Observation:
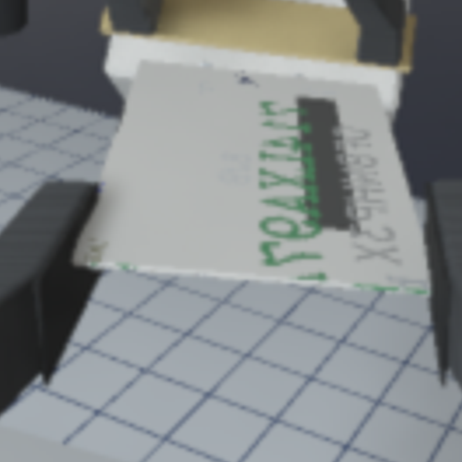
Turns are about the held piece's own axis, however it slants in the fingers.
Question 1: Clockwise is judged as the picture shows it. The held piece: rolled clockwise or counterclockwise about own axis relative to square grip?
clockwise
